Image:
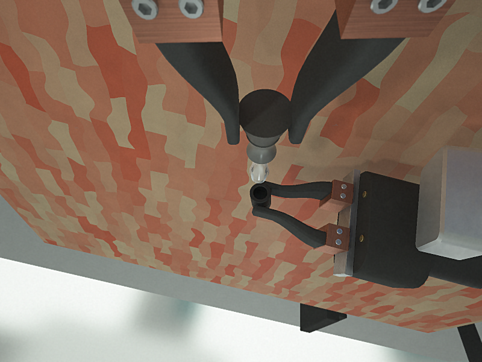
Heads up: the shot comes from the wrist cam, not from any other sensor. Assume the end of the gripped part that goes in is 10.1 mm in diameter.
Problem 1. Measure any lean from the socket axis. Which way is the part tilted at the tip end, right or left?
Left

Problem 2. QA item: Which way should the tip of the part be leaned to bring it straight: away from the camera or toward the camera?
The tip should be leaned 4.9° toward the camera.
